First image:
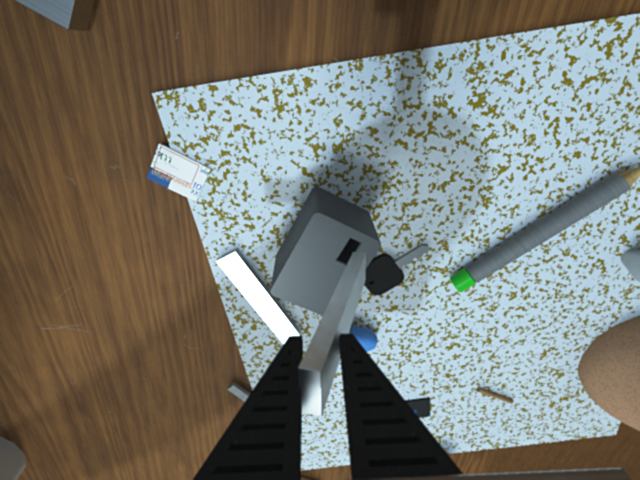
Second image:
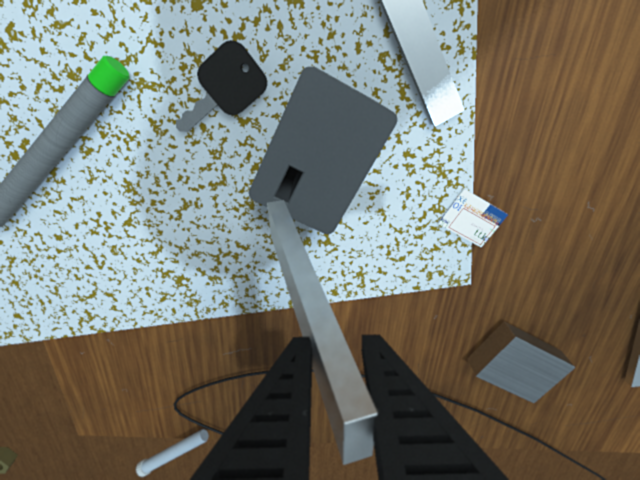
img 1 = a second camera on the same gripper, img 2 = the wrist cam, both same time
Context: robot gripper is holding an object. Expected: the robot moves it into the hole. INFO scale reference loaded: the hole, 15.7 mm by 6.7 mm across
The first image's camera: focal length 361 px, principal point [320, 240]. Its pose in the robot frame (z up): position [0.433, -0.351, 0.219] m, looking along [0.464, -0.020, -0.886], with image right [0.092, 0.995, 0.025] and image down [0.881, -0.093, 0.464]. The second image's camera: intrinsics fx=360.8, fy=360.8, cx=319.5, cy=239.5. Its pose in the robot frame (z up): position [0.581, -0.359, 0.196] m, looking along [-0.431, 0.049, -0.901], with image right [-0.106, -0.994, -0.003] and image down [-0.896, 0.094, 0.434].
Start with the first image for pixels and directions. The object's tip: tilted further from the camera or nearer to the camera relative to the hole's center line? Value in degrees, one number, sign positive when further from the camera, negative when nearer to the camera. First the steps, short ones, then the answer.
Tip at [359, 266]
50 mm back along its center line: [338, 319]
If it were straight, that would be at [375, 337]
The difference has a component of 19.8 px nearer to the camera
At about 2.07 px/mm, that's 19.8 / 2.07 = 9.6 mm
Its rear end leans asin(9.6 / 50) = 11° that way, so its tip points further from the camera
So: 11
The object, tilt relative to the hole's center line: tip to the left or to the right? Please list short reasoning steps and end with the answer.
Tip at [359, 266]
50 mm back along its center line: [338, 319]
If it were straight, that would be at [375, 337]
The difference has a component of 32.3 px to the left
At about 2.69 px/mm, that's 32.3 / 2.69 = 12.0 mm
Its rear end leans asin(12.0 / 50) = 14° that way, so its tip points to the right
So: right
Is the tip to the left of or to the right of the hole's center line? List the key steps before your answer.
Tip at [359, 266], hole at [348, 251]
Gap along the axis ≈ 25.1 mm
Pushed straight in, it lands at [353, 242]
Its miss has a component of 6.9 px to the right
Scale that way ≈ 1.79 px/mm
Offset = 6.9 / 1.79 = 3.9 mm
So: right
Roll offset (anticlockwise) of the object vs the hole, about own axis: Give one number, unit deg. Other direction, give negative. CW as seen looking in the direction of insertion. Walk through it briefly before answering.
Across its tip, its midline runs from [352, 266] to [365, 267]
Matched to the hole, that would run from [353, 263] to [364, 270]
So it's rolled about 30° anticlockwise
So: 30
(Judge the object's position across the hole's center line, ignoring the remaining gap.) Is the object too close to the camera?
Yes.
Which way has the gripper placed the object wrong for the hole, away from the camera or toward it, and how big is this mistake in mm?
Toward the camera, 5.0 mm.
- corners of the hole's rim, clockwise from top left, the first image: [350, 238], [360, 243], [346, 264], [336, 260]
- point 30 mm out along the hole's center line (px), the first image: [354, 281]
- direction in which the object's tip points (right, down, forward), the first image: [0.25, -0.33, 0.91]
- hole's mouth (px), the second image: [288, 185]
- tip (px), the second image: [277, 218]
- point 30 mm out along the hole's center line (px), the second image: [281, 209]
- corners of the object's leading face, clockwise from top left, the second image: [266, 202], [283, 199], [286, 234], [271, 236]
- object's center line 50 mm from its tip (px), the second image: [309, 306]
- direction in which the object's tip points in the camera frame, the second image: [-0.27, -0.53, 0.80]
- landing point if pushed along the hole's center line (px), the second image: [283, 197]
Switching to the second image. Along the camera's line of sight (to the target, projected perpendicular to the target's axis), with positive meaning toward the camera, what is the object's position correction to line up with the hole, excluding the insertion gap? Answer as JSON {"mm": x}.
{"mm": 6.3}
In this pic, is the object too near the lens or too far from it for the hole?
Too far
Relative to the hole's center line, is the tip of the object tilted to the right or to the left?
left
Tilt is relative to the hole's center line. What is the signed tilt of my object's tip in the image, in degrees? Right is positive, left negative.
-18°
